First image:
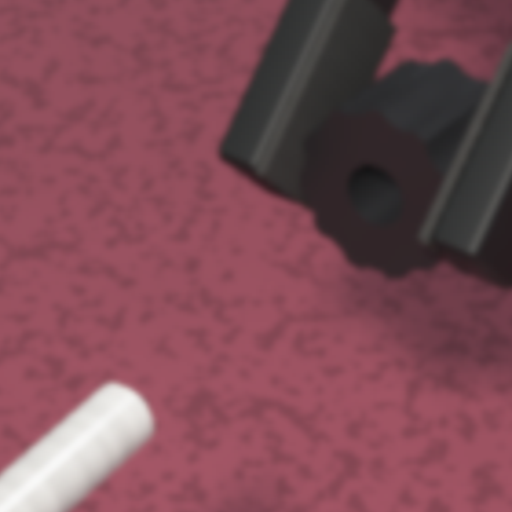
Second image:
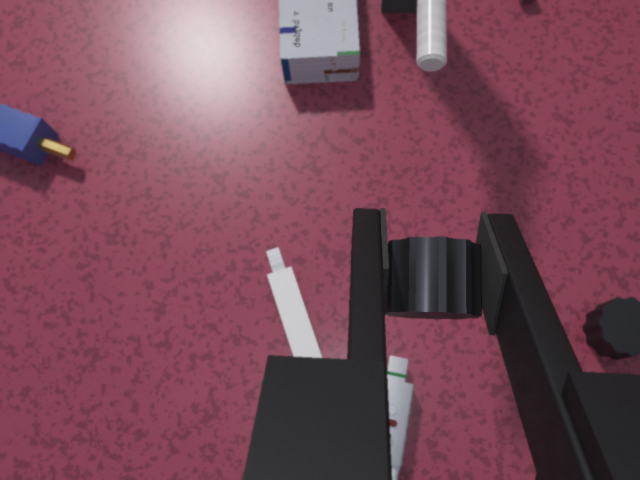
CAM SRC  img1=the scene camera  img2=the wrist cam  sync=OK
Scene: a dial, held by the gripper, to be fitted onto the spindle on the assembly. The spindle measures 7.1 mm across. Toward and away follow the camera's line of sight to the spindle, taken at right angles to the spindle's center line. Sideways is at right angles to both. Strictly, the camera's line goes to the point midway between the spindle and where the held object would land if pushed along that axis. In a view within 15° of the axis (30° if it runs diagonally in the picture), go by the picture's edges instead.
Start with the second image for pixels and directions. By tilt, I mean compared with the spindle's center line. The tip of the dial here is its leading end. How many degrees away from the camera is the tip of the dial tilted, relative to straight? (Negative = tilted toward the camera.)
-5°
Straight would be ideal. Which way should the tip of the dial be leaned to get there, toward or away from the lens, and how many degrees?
Away from the lens, 5°
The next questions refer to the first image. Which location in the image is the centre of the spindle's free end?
(129, 410)
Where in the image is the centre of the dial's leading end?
(375, 195)
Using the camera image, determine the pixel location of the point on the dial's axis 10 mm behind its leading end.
(423, 159)
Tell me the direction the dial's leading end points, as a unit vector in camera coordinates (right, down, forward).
[-0.59, 0.51, -0.63]
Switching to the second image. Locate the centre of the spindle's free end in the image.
(431, 65)
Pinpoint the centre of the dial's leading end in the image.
(431, 246)
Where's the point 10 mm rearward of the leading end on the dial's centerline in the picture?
(431, 292)
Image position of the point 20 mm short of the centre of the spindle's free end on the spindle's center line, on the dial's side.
(431, 141)
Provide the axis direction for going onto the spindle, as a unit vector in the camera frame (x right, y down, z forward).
[0.06, -0.96, 0.28]
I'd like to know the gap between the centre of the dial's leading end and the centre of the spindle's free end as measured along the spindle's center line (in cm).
4.50
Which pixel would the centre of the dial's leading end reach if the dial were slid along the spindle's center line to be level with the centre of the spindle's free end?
(431, 64)
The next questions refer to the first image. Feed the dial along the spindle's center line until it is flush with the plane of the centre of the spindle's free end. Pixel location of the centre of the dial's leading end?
(129, 409)
